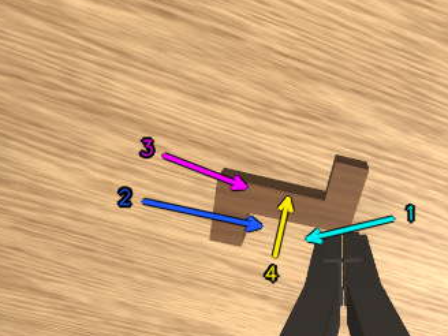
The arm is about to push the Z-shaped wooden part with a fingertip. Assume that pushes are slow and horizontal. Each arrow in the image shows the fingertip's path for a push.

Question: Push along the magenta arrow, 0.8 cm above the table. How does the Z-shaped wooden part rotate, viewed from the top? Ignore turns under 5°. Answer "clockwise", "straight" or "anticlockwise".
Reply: straight
